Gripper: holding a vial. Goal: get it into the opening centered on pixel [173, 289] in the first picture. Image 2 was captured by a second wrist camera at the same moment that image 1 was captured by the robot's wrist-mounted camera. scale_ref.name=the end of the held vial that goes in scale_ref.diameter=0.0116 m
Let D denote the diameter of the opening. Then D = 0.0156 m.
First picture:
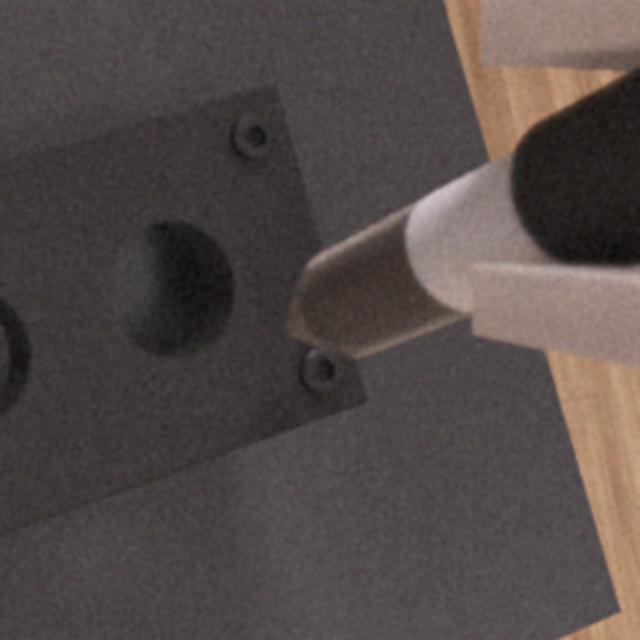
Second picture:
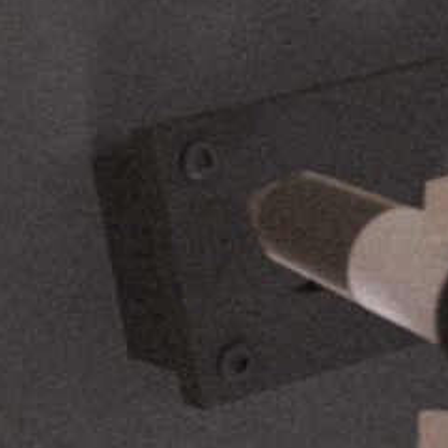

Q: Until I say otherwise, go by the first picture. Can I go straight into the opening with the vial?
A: No. Tilt the vial's tail end 12° down in the image, pivoting on its tip. Shift the vial 5.1 mm up in the image and 11.7 mm closer to the camera. Then push it straight in.
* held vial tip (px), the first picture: (297, 325)
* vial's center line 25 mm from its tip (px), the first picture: (428, 265)
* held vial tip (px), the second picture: (258, 201)
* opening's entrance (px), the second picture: (310, 237)
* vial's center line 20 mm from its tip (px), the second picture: (343, 237)
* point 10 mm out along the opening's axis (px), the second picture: (352, 239)
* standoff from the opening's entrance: 6.1 mm
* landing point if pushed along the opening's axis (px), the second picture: (234, 200)
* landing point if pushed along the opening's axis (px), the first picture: (270, 327)
